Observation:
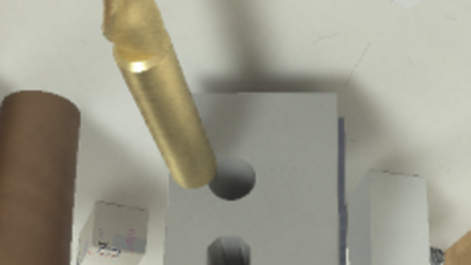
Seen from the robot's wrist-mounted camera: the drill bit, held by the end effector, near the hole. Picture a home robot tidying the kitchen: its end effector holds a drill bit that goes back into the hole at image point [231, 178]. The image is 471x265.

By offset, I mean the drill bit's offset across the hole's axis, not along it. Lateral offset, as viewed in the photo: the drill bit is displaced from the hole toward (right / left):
Left
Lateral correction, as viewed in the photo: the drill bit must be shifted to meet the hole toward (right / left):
Right
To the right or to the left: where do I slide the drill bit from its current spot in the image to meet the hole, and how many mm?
To the right, 7 mm
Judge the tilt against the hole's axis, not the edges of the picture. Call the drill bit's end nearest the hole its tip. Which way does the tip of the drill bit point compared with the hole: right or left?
Right
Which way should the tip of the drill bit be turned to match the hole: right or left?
Left
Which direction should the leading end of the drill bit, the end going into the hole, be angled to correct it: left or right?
left
